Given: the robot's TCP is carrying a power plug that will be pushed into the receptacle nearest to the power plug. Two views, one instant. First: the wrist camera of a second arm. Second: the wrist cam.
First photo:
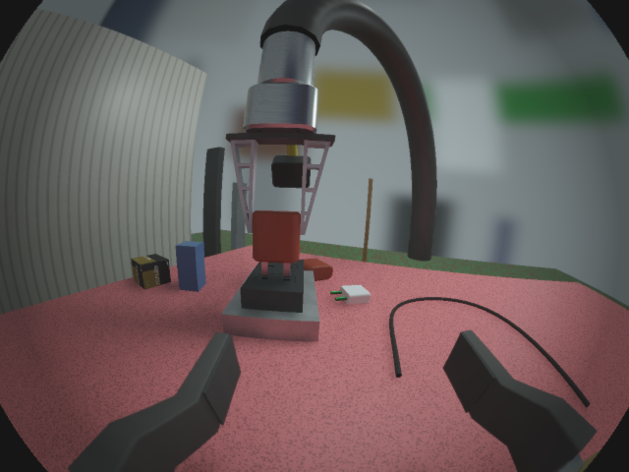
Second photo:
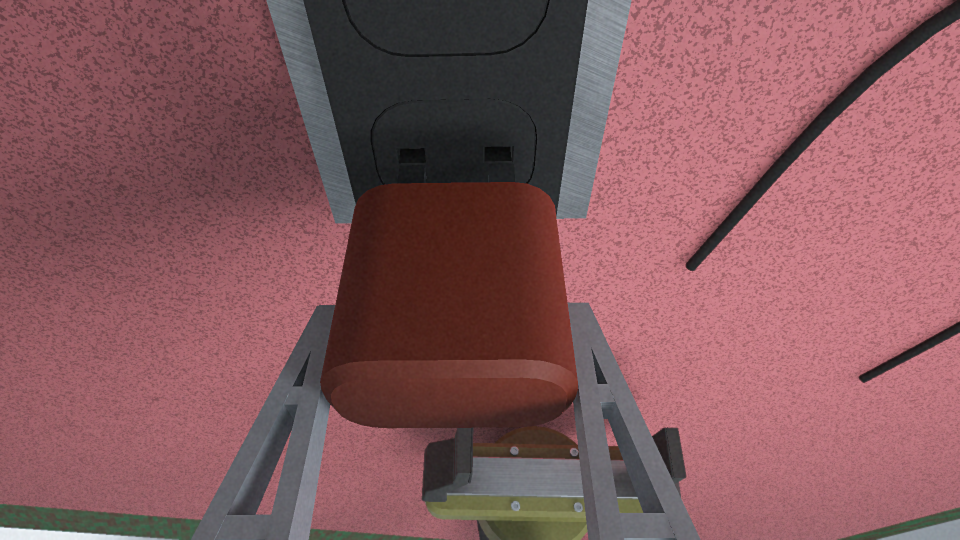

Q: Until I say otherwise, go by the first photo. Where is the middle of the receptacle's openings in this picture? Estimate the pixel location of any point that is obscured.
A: (275, 279)
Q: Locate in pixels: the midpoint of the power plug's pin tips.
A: (275, 275)
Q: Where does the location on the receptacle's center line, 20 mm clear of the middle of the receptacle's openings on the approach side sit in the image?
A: (275, 259)
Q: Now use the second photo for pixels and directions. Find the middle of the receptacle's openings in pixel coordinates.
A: (454, 155)
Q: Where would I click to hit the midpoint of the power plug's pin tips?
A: (457, 169)
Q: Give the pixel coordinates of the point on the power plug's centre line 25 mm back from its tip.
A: (454, 244)
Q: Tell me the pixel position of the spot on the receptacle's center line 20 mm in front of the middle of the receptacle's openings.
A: (454, 212)
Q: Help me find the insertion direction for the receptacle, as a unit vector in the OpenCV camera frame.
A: [-0.02, -0.78, 0.62]
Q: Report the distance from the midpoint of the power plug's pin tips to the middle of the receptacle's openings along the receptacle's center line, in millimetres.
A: 4
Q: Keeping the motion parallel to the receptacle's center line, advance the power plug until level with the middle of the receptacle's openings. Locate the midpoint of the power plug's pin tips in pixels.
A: (457, 159)
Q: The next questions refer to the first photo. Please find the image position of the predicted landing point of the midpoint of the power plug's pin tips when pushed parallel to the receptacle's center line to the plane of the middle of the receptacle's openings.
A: (275, 279)
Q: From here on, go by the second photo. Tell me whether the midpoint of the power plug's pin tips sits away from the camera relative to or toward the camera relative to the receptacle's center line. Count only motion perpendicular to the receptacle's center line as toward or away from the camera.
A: away
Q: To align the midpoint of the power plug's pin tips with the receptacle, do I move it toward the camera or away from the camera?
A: toward
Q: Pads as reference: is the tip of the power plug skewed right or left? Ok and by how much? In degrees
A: 0°
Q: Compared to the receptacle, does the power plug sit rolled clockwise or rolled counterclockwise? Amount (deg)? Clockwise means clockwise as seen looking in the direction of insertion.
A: 0°
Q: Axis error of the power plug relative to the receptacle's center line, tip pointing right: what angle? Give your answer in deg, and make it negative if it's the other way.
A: 1
